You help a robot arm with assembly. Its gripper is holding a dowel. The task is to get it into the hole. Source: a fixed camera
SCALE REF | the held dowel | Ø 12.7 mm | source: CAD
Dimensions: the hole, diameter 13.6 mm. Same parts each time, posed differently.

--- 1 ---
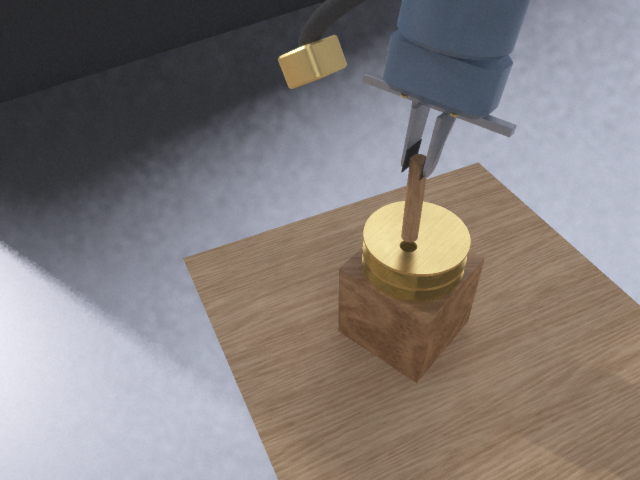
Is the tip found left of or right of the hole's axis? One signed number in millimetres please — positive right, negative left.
-0.2

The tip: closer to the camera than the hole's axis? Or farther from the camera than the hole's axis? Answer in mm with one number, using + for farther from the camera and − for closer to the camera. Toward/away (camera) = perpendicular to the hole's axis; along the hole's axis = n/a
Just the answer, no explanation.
-0.1

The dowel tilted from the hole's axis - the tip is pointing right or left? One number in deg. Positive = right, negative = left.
0

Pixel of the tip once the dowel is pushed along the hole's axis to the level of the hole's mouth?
(408, 246)

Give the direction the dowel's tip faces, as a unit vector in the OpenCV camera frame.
[0.01, 0.72, 0.69]

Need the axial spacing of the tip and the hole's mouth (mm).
9.2 mm

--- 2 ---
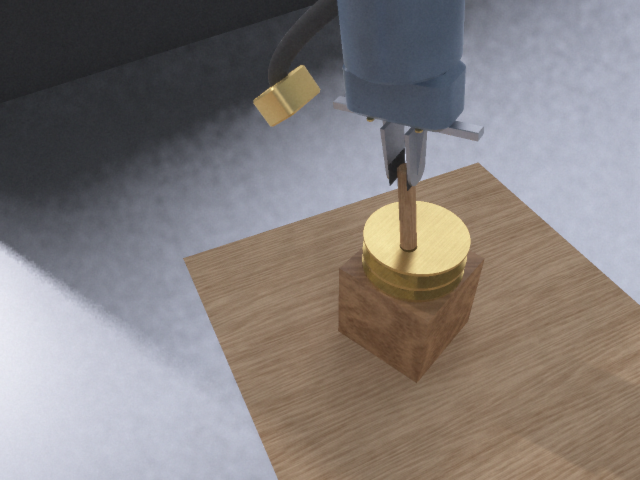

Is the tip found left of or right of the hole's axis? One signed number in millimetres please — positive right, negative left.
0.1

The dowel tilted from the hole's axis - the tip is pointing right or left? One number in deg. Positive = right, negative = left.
7

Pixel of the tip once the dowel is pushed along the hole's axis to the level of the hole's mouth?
(408, 246)

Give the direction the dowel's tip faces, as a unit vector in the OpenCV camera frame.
[0.12, 0.73, 0.67]

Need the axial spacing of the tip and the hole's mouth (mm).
0.8 mm

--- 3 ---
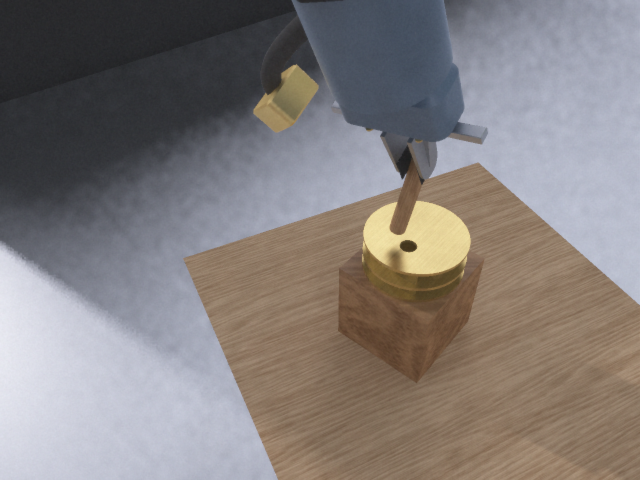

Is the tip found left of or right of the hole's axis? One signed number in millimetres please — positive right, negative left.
-10.1

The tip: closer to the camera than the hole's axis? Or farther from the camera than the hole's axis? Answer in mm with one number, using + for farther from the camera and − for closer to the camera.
3.7

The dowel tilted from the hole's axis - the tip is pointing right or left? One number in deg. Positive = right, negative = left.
-9

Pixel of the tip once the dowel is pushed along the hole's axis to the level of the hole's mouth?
(395, 241)

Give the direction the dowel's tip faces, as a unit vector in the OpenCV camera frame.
[-0.13, 0.64, 0.76]

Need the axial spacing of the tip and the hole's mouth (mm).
12.3 mm

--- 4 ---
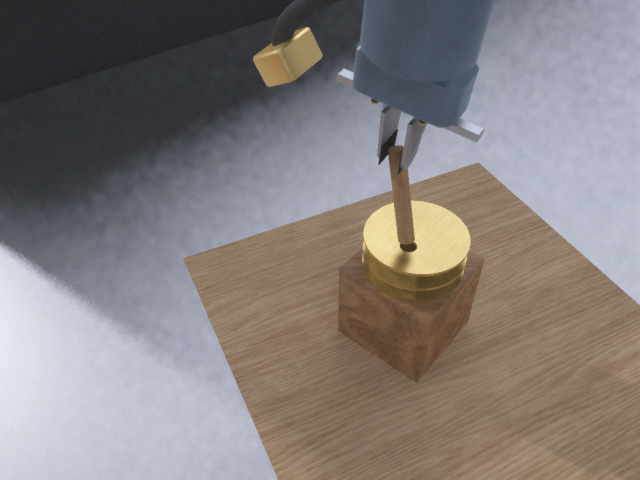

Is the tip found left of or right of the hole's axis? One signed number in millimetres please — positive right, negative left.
-1.8

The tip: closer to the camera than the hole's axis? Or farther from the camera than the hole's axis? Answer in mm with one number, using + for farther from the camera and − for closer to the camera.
-4.4

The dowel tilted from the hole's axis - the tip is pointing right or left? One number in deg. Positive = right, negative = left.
12

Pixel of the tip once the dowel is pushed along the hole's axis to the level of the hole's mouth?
(405, 249)

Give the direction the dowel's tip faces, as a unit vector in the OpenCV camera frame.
[0.15, 0.89, 0.42]

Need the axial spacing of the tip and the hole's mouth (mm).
9.0 mm

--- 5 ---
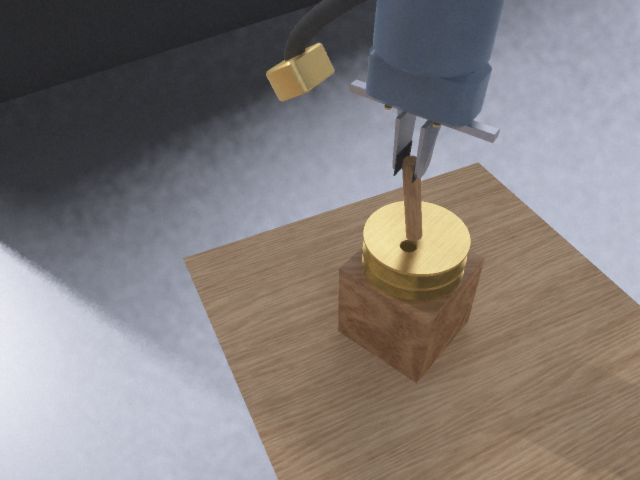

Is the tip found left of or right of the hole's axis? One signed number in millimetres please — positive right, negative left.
3.4

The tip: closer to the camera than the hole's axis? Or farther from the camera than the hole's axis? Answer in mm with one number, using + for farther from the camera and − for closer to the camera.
8.4

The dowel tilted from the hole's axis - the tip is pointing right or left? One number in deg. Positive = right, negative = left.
7

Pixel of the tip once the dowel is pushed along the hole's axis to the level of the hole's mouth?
(413, 239)

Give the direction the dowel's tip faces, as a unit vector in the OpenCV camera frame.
[0.14, 0.71, 0.69]

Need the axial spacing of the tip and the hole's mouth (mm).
2.8 mm
